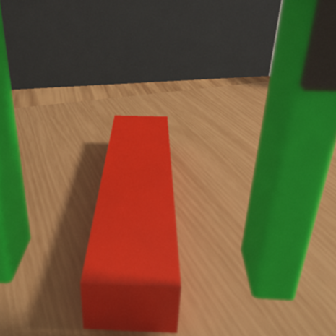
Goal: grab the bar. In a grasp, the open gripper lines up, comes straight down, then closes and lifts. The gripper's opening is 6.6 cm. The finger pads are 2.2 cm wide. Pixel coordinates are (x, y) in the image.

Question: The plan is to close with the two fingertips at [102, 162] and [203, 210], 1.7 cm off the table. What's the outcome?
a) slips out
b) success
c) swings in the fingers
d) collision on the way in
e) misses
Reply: d
